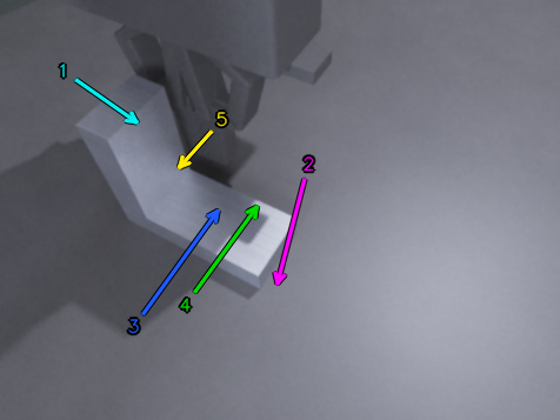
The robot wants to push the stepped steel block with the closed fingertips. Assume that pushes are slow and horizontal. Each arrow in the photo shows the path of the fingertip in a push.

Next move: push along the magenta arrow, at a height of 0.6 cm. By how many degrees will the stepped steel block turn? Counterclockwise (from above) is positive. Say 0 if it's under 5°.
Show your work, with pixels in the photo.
The push goes from (304, 179) to (277, 283).
In the photo, it goes mostly down.
The center of mass is at (179, 189). Projected to the push's height, it's at (186, 207).
The push's line passes right of the center of mass.
Pushing down, right of the center of mass, turns it clockwise.
Answer: -34
